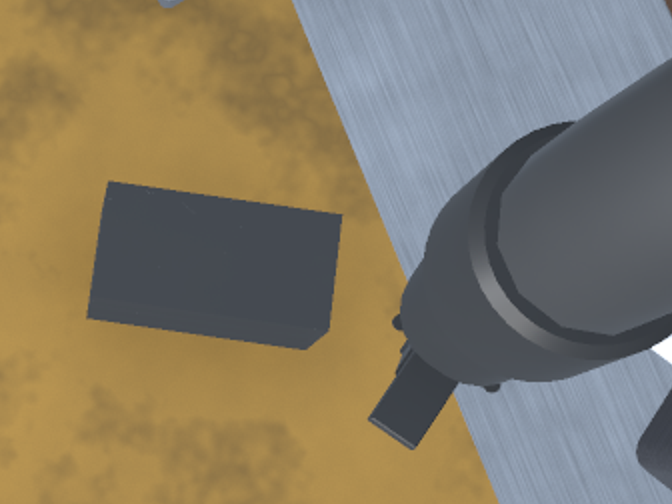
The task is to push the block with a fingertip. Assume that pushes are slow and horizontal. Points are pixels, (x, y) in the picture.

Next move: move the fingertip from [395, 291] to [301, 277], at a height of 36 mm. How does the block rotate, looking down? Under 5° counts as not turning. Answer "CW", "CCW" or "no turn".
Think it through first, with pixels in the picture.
In the picture, it goes mostly left.
The center of mass is at [209, 268]. Projected to the push's height, it's at [211, 264].
The push's line passes through the center of mass.
Pushing left, through the center of mass, slides it with almost no turn.
Answer: no turn
